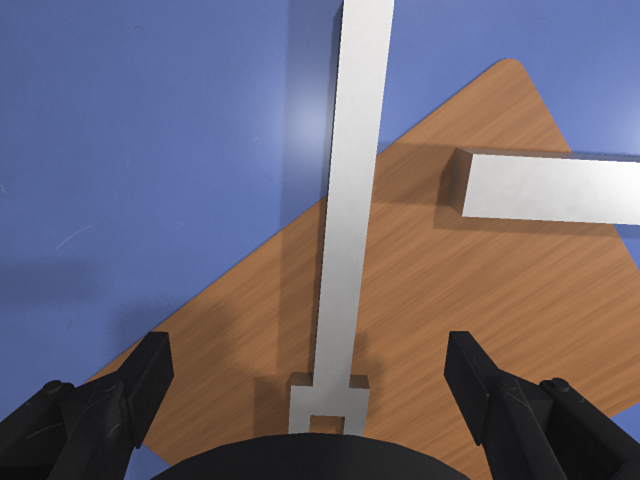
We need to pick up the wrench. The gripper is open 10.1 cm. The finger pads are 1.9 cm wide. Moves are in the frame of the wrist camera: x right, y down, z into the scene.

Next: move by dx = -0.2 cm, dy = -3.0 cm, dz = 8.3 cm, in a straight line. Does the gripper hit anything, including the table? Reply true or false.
true
